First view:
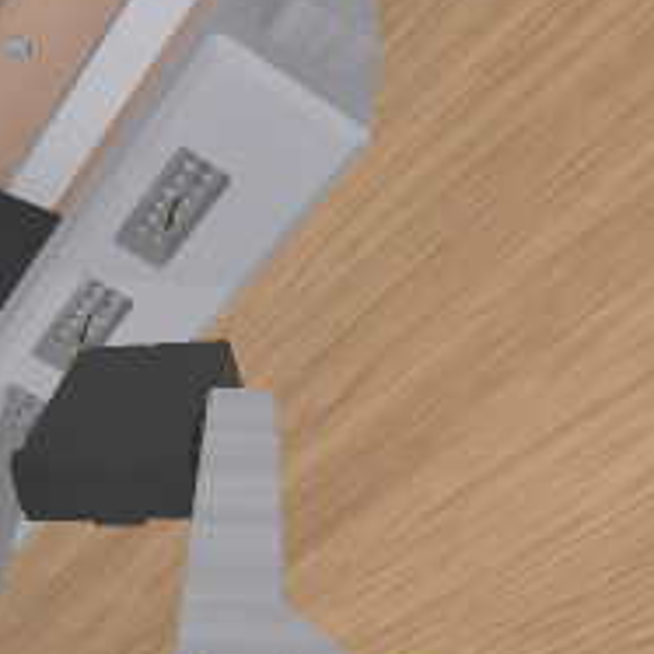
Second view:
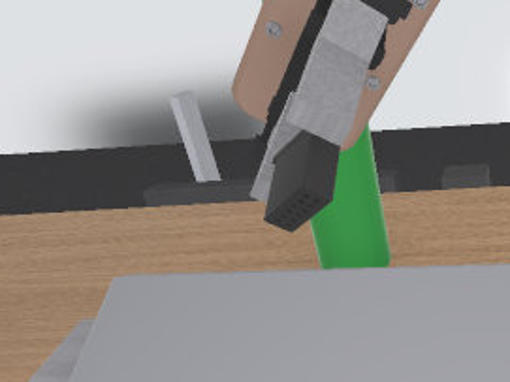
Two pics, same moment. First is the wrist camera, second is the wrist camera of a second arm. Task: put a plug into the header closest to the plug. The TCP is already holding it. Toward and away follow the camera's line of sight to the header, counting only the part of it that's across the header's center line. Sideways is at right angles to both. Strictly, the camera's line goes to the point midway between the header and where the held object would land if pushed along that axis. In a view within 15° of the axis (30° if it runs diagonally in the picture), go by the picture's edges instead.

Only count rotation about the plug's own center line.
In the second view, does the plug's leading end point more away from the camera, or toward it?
Toward

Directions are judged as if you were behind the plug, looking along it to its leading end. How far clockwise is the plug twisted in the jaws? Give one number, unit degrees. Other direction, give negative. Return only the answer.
-11

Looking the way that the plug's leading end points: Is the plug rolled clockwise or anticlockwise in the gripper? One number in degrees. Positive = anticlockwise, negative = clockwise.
11

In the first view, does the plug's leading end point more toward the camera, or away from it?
Away

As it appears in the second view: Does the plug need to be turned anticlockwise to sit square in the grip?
Yes

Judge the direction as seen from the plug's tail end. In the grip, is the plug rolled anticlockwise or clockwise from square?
Anticlockwise
